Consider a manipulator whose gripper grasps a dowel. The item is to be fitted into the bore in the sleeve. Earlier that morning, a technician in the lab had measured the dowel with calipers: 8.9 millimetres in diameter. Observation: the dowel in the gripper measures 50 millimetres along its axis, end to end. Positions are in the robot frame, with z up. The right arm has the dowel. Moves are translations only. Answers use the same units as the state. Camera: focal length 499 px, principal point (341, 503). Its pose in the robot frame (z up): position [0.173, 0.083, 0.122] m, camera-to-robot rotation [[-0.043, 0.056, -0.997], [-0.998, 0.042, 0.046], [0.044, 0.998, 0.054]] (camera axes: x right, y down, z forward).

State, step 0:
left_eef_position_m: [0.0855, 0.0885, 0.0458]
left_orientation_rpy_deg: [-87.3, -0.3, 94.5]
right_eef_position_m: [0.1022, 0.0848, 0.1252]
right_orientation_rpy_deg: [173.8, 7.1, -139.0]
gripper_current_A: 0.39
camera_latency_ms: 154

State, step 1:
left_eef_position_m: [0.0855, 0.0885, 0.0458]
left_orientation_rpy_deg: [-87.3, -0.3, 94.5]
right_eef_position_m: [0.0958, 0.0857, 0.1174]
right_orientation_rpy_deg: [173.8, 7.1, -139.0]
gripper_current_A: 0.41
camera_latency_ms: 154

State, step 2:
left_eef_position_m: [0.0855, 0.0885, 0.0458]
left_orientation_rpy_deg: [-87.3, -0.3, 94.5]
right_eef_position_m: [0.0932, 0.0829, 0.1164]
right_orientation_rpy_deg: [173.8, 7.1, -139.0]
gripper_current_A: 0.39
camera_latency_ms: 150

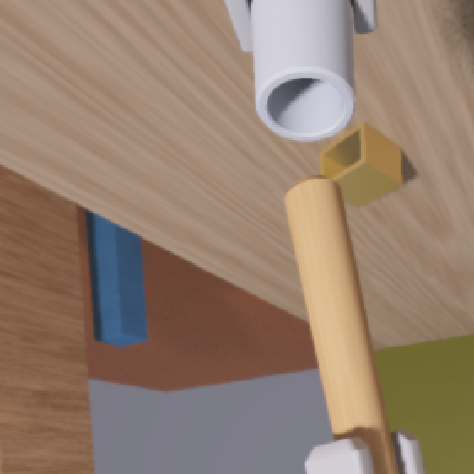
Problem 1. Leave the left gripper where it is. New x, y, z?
[0.0855, 0.0885, 0.0458]
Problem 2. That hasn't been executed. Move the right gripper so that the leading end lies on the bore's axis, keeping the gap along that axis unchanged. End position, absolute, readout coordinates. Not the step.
[0.0924, 0.0831, 0.1164]
